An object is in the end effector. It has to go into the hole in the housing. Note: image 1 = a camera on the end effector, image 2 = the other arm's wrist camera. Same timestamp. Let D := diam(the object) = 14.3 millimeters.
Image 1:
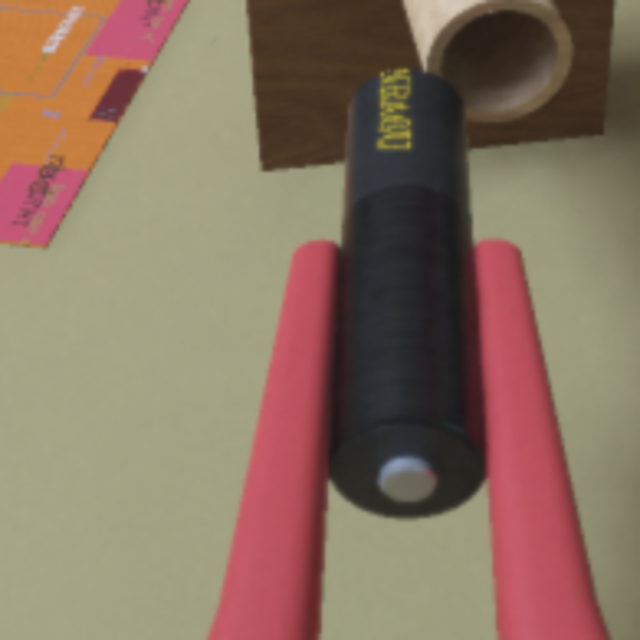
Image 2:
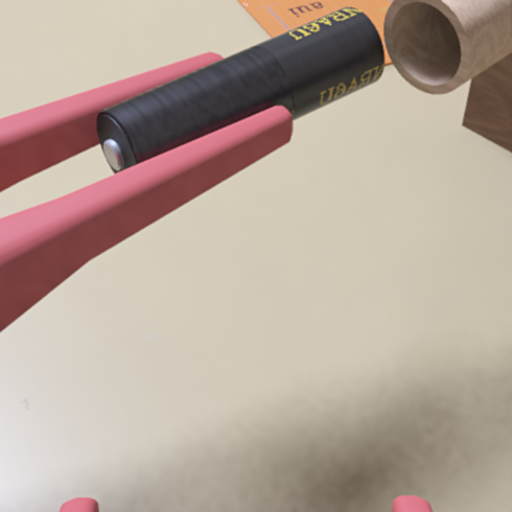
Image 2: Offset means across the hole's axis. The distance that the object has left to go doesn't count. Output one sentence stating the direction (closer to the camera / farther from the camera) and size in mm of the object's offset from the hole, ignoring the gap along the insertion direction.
The object is 12 mm farther from the camera.

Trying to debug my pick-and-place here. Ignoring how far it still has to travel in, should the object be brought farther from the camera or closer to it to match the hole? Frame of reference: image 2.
Closer

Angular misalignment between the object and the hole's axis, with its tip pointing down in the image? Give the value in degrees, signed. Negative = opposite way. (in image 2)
5.1

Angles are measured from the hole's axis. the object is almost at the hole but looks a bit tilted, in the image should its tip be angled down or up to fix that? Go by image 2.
its tip should be angled up.

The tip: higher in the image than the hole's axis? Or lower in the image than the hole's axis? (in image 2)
higher

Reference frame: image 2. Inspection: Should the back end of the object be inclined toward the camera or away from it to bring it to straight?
The back end should be inclined 7.8° toward the camera.
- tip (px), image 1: (406, 114)
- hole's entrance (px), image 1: (499, 61)
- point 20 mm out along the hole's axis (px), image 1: (540, 164)
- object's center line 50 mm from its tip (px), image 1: (408, 473)
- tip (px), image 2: (360, 45)
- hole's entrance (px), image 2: (425, 44)
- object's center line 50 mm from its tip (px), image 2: (117, 153)
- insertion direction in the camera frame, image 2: [0.71, -0.50, 0.50]
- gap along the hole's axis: 2 mm
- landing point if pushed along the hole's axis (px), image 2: (368, 40)
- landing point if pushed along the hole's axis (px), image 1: (403, 102)

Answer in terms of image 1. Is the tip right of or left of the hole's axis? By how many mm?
left, 13 mm

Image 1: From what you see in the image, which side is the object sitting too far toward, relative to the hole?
The left
